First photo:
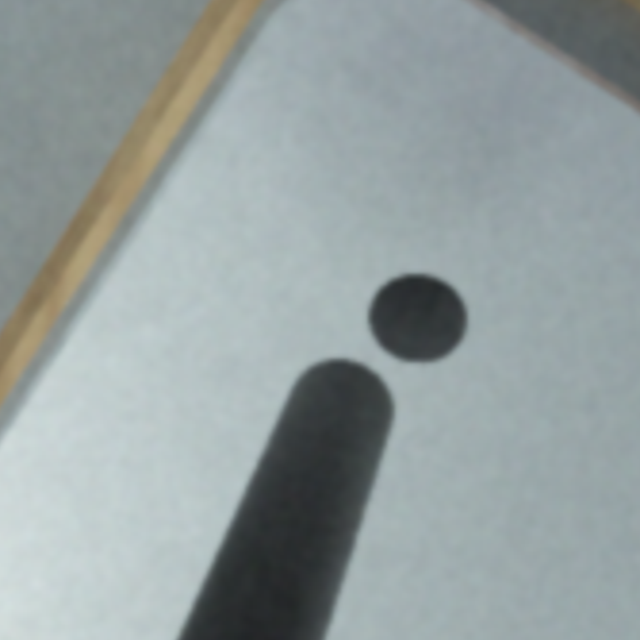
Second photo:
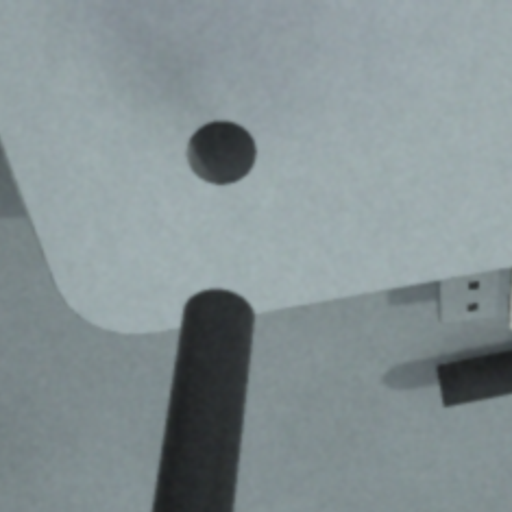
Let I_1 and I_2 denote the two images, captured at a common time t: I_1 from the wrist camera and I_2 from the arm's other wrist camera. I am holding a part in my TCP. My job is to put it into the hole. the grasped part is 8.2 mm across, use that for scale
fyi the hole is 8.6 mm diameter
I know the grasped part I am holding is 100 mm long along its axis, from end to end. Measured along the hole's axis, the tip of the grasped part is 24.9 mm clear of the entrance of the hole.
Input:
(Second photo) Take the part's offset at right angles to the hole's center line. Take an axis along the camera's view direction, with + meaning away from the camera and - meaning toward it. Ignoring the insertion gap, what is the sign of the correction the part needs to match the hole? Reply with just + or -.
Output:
-
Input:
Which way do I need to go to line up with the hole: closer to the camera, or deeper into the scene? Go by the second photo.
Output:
Closer to the camera.
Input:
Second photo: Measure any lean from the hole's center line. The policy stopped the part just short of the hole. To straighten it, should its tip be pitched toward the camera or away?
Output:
Its tip should be pitched away from the camera.
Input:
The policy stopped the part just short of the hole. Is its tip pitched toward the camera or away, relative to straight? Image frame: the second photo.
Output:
Its tip is pitched toward the camera.
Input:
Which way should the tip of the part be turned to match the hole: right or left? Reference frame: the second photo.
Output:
Left
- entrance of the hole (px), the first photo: [417, 318]
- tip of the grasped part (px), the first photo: [340, 409]
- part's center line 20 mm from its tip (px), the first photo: [302, 510]
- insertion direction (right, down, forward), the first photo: [0.18, -0.44, 0.88]
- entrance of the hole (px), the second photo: [221, 153]
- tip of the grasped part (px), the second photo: [218, 316]
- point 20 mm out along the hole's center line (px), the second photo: [220, 247]
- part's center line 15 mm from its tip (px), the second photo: [205, 415]
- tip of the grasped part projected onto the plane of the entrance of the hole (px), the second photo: [220, 195]
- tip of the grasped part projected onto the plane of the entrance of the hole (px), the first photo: [371, 272]
